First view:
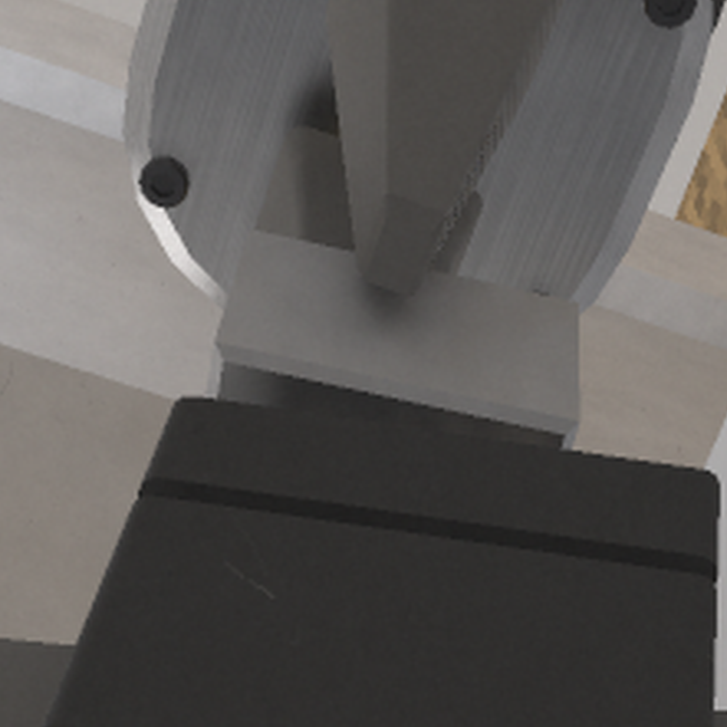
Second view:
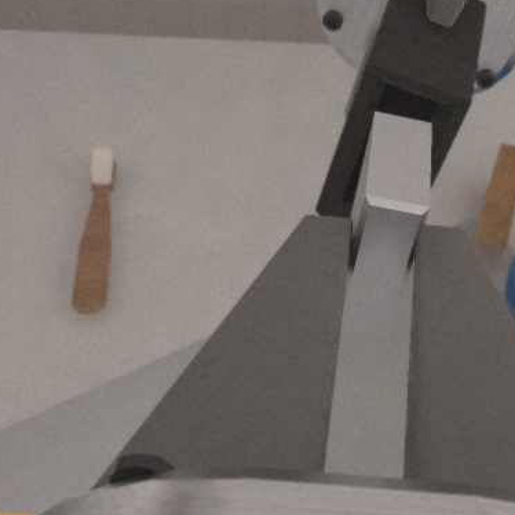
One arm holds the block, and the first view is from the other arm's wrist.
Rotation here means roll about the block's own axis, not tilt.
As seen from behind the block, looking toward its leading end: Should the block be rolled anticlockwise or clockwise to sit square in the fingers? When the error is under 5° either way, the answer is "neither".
Anticlockwise
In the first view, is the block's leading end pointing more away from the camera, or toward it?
Toward
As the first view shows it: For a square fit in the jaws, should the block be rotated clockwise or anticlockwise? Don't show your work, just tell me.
Clockwise
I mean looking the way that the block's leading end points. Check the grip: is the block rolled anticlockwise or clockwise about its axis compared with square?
Clockwise
